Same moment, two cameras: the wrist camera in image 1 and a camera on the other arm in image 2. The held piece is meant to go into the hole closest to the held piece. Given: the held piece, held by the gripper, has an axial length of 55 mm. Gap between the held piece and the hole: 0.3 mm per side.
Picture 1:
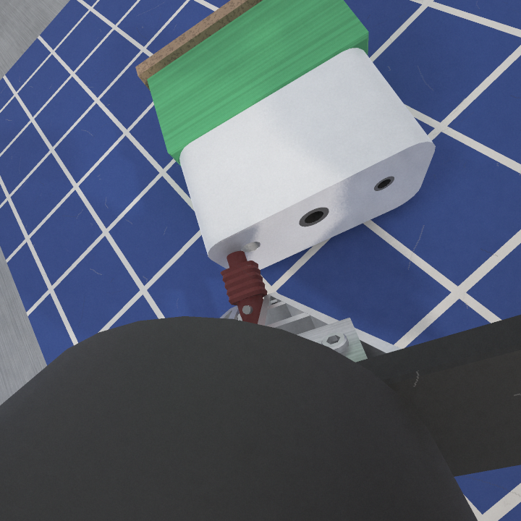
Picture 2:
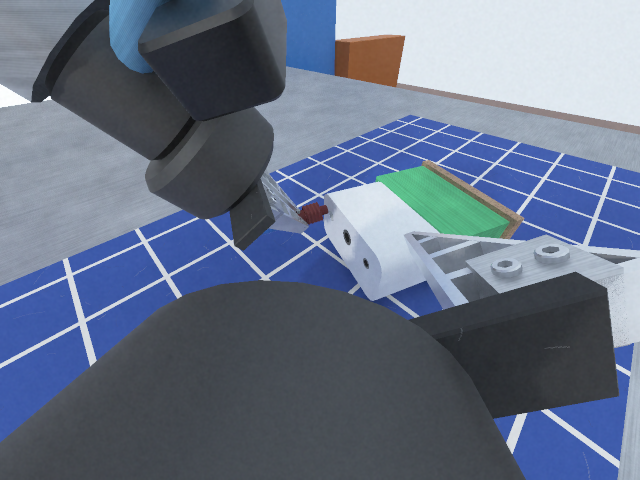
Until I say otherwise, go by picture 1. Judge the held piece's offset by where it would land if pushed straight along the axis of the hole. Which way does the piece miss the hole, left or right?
left

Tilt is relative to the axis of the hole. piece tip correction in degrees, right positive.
-2

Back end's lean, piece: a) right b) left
b

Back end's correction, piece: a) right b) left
a

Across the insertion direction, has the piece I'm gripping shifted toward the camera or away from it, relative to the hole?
It has shifted toward the camera.

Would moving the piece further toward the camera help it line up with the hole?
No

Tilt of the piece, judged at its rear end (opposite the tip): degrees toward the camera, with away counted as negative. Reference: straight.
-6°

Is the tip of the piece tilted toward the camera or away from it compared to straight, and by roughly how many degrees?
Toward the camera, 6°

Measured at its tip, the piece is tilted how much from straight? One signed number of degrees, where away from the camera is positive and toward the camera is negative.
-6°
